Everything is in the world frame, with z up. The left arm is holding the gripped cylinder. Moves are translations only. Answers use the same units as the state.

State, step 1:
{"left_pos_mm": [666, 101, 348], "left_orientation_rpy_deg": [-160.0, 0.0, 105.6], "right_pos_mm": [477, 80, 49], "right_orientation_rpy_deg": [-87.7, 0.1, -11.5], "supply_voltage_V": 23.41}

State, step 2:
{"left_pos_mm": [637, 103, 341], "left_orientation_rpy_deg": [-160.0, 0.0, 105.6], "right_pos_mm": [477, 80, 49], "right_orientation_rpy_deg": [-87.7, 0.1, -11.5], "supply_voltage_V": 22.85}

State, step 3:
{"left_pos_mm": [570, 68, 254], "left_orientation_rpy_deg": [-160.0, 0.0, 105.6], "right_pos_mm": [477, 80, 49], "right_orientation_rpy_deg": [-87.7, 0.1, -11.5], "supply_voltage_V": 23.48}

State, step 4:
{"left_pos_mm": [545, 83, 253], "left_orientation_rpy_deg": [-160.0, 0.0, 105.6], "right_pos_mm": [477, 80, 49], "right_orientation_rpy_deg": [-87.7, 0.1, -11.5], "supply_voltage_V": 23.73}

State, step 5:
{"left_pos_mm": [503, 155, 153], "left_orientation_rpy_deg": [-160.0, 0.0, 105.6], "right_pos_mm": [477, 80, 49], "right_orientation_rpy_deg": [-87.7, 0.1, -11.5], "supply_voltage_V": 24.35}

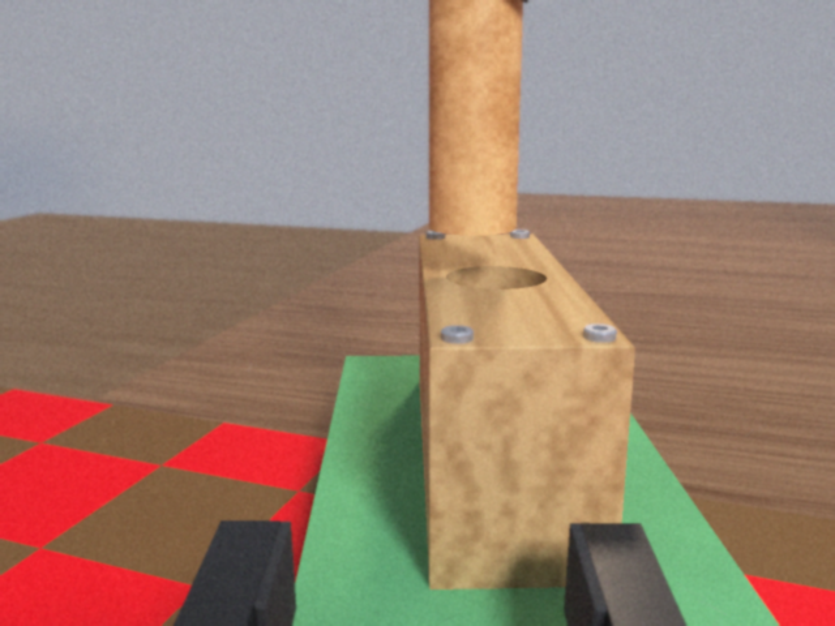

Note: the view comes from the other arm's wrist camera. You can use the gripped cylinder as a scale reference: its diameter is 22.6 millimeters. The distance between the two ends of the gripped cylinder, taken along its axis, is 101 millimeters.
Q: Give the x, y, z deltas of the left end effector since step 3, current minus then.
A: [-67, 87, -101]
